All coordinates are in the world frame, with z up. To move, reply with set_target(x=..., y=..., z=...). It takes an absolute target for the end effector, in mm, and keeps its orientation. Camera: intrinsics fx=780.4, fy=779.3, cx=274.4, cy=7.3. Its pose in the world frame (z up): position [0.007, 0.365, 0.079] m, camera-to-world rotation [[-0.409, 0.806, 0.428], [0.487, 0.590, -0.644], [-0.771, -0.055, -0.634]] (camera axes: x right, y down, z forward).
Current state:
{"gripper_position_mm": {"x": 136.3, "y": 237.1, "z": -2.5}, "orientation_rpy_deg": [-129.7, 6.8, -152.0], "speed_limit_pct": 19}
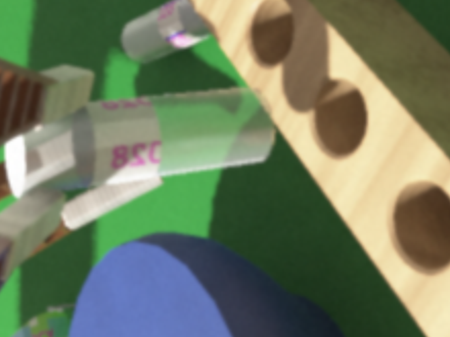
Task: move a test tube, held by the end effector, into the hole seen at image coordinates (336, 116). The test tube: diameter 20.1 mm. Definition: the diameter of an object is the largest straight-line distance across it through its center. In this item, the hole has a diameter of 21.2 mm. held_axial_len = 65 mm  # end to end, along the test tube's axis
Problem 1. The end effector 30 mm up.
set_target(x=136.3, y=237.1, z=27.5)
